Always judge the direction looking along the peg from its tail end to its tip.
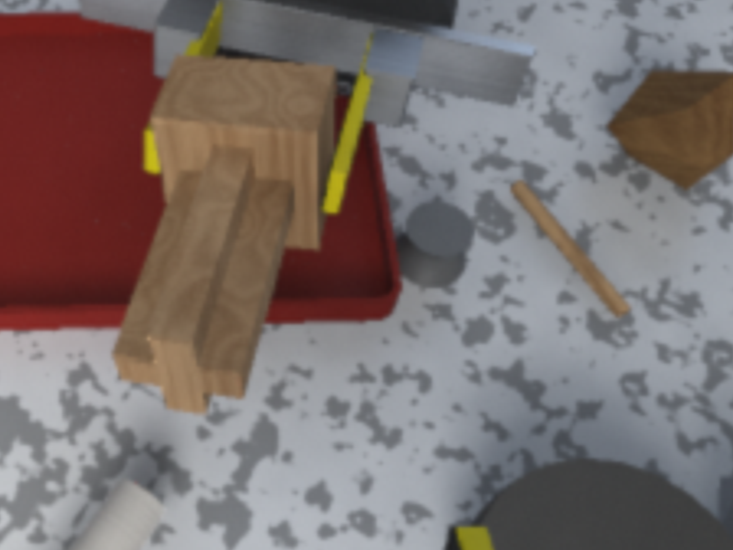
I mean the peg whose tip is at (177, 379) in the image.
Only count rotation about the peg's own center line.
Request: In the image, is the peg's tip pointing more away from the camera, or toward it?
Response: Toward

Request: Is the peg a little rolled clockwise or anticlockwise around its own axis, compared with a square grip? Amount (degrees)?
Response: Clockwise, 8 degrees
